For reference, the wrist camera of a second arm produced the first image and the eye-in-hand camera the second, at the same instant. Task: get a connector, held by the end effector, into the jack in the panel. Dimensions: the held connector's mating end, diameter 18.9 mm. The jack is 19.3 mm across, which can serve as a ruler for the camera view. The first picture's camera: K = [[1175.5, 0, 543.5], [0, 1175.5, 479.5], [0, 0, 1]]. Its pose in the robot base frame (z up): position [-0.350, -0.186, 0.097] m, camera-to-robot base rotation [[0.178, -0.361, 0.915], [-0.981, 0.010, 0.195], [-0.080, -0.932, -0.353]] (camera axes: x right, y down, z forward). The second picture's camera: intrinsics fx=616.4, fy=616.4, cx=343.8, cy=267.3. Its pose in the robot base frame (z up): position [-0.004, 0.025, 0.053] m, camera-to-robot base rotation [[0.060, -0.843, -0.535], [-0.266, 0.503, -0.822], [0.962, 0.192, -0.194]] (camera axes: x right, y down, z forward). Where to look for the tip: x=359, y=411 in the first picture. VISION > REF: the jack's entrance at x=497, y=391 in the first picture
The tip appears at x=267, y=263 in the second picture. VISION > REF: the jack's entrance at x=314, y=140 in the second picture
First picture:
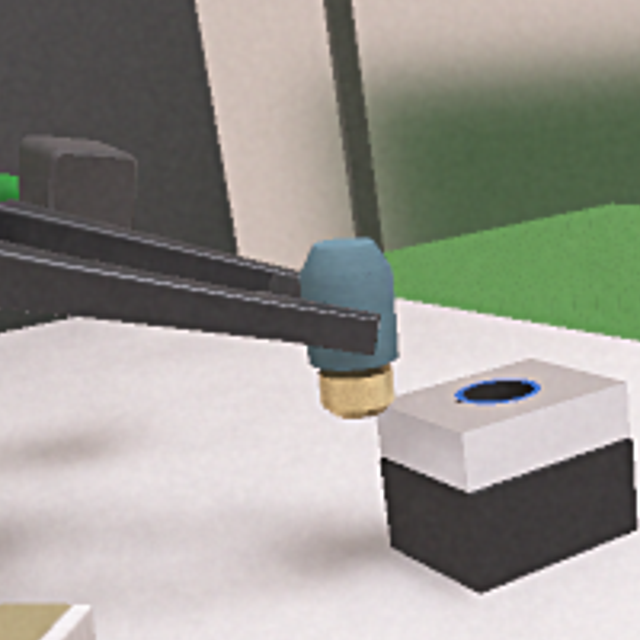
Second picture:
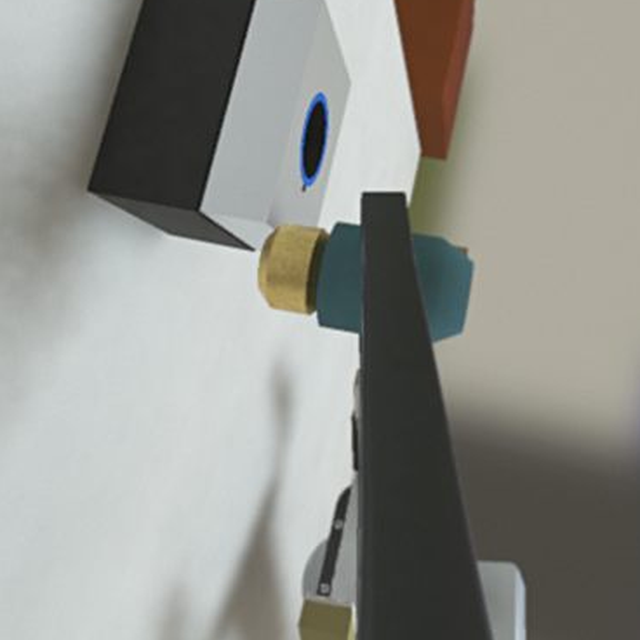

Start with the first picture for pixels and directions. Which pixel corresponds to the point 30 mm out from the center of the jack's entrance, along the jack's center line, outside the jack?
x=487, y=278
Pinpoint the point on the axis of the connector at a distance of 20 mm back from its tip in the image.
x=351, y=335
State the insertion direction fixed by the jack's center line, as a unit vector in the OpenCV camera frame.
[0.08, 0.93, 0.35]
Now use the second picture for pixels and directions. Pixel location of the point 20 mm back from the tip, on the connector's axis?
x=357, y=278
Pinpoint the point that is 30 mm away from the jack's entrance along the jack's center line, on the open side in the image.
x=435, y=159
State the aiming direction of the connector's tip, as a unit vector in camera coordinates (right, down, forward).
[-0.97, -0.16, 0.16]
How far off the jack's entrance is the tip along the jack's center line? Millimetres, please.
0 mm
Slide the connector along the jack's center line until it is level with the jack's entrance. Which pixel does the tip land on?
x=265, y=263
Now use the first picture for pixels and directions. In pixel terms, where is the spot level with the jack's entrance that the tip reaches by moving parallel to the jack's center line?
x=359, y=412
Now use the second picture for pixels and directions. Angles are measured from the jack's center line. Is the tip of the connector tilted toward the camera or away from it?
toward
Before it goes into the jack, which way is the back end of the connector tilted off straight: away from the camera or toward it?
The back end is tilted 2° away from the camera.
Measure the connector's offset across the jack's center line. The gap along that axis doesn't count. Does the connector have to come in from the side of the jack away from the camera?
No
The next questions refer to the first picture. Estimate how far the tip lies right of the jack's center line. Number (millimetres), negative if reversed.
-36
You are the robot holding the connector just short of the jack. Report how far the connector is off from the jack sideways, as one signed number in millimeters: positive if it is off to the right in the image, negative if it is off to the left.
-36 mm
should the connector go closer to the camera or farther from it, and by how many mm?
farther from the camera, 6 mm
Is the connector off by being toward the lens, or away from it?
Toward the lens, 6 mm.
